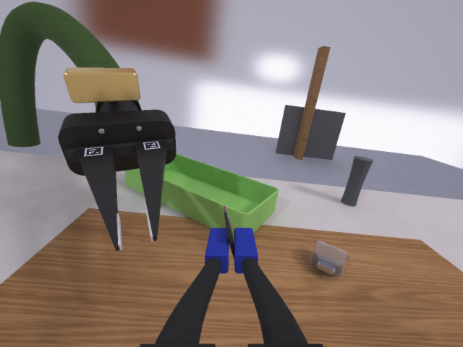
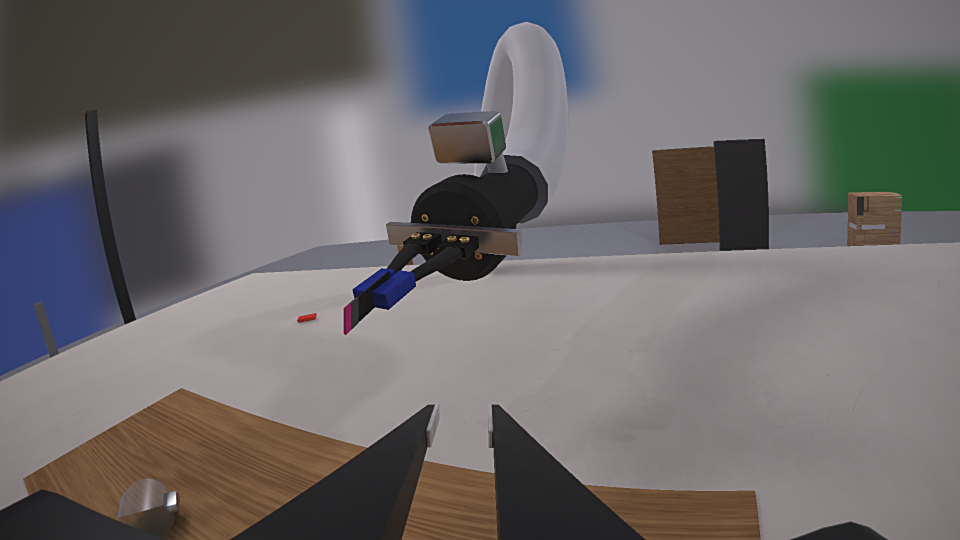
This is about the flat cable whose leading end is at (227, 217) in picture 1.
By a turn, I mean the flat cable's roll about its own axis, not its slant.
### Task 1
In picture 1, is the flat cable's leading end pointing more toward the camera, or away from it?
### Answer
Away
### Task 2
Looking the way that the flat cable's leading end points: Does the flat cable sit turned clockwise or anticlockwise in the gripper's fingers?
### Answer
Anticlockwise
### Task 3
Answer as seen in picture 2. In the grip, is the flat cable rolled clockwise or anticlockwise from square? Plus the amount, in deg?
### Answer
16 degrees clockwise
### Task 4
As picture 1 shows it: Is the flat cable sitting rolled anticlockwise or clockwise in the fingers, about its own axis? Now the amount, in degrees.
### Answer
16 degrees anticlockwise
